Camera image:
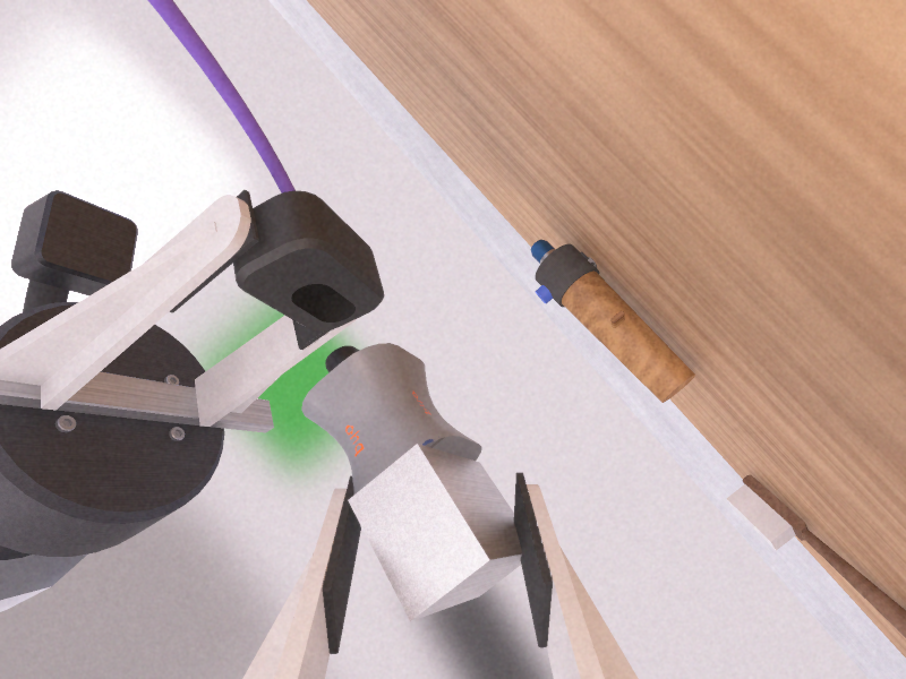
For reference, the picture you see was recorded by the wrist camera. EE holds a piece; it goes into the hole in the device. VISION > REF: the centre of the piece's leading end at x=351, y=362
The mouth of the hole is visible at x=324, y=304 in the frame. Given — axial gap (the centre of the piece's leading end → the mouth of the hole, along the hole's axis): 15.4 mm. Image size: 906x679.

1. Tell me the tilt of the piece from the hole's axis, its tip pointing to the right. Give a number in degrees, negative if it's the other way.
-15

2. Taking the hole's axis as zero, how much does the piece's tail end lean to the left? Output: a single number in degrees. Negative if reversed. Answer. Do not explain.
-15
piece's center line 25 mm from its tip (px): x=397, y=437
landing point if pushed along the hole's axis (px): x=340, y=313
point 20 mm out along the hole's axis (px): x=339, y=371
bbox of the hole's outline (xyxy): [291, 283, 355, 322]

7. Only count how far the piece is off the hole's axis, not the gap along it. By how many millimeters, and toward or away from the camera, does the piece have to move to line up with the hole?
6 mm toward the camera.

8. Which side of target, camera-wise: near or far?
Far.
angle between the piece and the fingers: 45 degrees
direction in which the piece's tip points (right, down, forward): [-0.53, -0.71, 0.47]

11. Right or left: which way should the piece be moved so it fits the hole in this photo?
left

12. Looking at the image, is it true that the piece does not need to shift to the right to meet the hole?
Yes

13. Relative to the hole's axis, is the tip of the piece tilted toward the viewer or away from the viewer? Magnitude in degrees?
7 degrees away

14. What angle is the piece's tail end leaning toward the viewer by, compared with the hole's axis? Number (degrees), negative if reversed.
7

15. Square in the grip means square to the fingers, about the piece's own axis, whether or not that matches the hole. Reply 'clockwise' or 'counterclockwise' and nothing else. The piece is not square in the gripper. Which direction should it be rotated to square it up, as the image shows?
clockwise

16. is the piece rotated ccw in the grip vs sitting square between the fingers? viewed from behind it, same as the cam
yes
